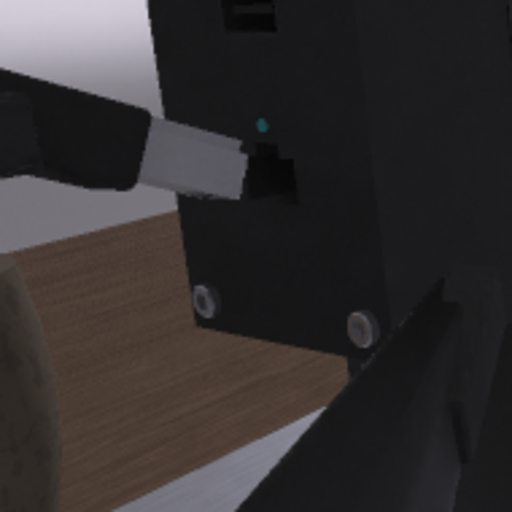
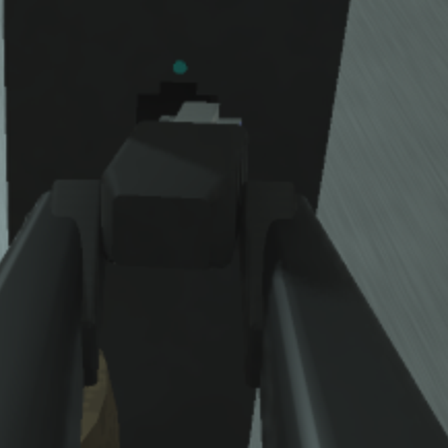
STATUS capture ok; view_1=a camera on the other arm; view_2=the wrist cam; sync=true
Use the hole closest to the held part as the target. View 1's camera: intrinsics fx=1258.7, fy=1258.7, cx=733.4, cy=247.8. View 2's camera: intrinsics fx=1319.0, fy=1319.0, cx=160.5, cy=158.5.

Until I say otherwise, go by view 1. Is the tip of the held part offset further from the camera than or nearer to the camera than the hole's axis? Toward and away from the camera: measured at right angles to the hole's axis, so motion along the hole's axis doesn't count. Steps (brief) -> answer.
View 1: leading end at x=226, y=177, hole at x=270, y=180
View 2: leading end at x=201, y=139, hole at x=176, y=113
Let g be the gap along the axis, d the offset away from view 1's camera, and s the offset downward in view 1
s ≈ -1.7 mm
In view 1 it looks 5.9 mm out along the axis: 0.82 g + 0.58 d = 5.9
In view 2 it looks 3.3 mm across the axis (right is positive): -1.0 d + 0.05 s = 3.3
Solving: g = 9.6 mm, d = -3.4 mm
Answer: nearer

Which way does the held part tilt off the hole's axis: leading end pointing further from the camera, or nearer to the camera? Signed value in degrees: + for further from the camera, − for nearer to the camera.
-7

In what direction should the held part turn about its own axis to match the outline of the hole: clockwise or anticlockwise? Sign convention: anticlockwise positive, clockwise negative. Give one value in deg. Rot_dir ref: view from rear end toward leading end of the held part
-3

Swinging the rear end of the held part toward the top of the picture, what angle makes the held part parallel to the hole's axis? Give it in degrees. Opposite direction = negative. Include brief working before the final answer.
Leading end at x=226, y=177
20 mm back along its center line: x=86, y=142
If it were straight, that would be at x=96, y=203
The difference has a component of 62.6 px toward the top of the picture
At about 7.5 px/mm, that's 62.6 / 7.5 = 8.3 mm
Its rear end leans asin(8.3 / 20) = 25° that way, so its leading end points toward the bottom of the picture
Answer: -25

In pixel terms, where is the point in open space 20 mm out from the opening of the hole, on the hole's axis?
x=152, y=204

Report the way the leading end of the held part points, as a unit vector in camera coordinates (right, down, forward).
[0.66, 0.20, 0.72]

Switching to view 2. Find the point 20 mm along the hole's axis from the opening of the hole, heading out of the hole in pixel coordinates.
x=183, y=195

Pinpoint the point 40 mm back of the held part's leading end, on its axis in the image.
x=169, y=212

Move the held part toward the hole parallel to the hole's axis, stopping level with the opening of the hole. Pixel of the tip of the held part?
x=197, y=101

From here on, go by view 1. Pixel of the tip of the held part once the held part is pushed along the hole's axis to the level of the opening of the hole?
x=281, y=166

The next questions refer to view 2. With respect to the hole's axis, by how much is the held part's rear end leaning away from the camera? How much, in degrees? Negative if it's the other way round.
-25

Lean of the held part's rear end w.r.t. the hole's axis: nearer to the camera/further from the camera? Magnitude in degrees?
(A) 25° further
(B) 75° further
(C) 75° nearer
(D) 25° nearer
D
